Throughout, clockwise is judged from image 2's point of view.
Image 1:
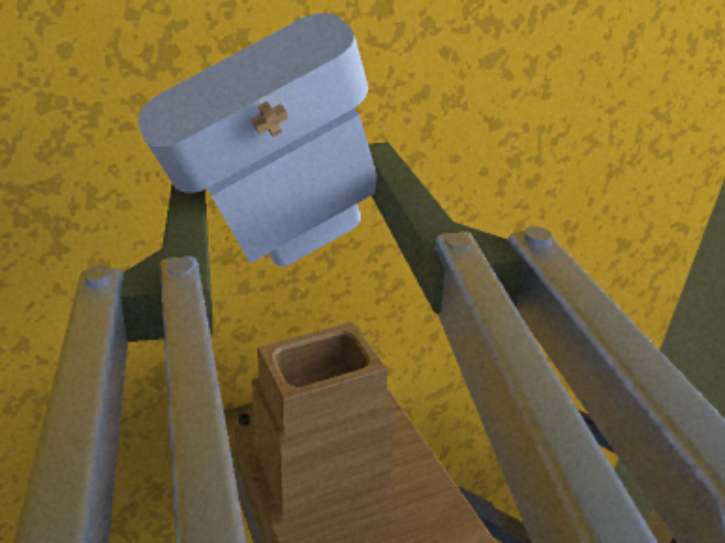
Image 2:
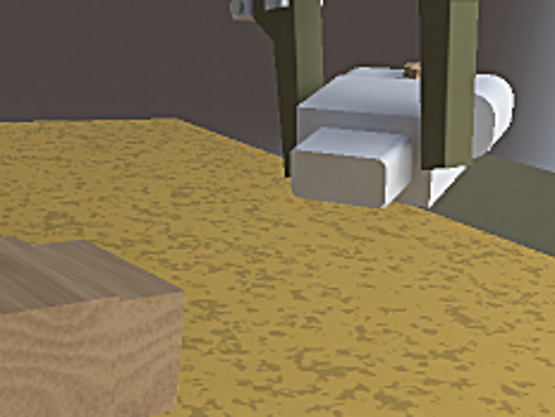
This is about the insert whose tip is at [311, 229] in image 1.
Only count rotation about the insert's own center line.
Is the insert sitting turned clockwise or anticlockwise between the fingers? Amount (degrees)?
clockwise, 16.4 degrees
